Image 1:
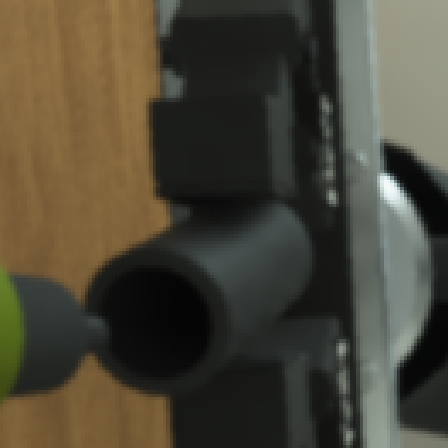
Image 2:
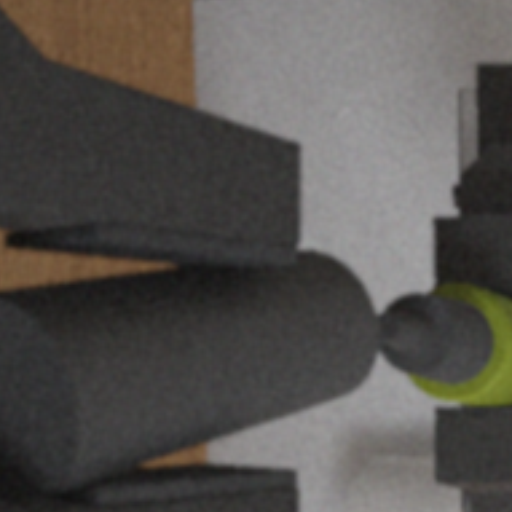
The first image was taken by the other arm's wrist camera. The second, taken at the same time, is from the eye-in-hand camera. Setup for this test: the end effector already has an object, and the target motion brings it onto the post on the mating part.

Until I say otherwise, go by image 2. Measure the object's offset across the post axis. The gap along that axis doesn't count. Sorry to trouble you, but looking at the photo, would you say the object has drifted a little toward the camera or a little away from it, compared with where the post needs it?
away
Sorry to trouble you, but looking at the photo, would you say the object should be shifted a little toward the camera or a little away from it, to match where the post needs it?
toward
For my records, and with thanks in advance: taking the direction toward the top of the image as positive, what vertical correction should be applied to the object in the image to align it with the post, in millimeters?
+1.6 mm
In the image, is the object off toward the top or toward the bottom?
Bottom
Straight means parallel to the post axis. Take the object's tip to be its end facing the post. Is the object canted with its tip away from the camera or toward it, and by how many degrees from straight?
Tip toward the camera, 8°
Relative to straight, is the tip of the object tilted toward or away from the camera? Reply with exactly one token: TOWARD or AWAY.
TOWARD
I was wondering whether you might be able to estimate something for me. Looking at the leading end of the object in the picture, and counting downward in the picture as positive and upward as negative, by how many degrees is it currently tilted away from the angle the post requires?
-17°
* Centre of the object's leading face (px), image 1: [155, 323]
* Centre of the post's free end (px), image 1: [92, 335]
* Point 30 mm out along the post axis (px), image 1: [245, 335]
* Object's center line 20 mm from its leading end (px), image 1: [213, 282]
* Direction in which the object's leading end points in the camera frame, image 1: [-0.11, 0.25, -0.96]
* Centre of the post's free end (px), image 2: [385, 326]
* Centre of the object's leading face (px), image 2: [316, 325]
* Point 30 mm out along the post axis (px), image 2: [236, 290]
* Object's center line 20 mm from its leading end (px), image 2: [164, 360]
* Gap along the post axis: 13.2 mm
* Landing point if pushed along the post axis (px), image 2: [373, 337]
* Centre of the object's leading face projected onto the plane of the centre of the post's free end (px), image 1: [79, 322]
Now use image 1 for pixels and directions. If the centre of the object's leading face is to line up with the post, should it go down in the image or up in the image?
Down
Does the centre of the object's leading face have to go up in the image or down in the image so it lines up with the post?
Down
